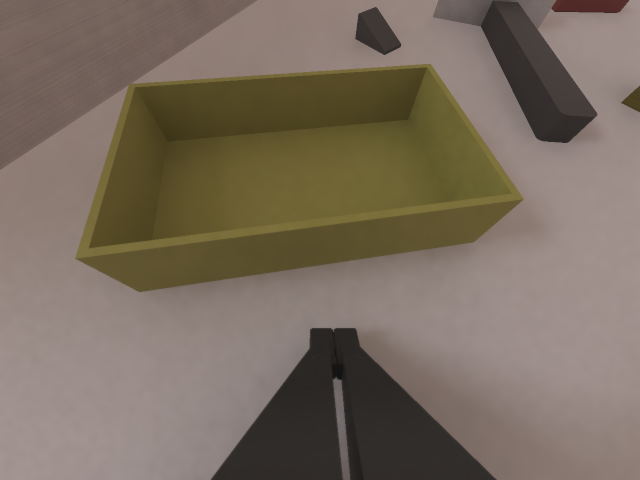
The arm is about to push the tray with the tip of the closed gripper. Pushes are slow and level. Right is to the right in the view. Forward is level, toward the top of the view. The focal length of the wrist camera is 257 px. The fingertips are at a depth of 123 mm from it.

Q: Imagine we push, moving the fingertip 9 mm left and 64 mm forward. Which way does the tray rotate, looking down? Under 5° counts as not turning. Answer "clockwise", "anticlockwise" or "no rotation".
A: no rotation

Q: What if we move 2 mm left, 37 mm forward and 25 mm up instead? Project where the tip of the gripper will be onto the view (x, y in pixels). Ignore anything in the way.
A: (331, 242)

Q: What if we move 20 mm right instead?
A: (374, 335)
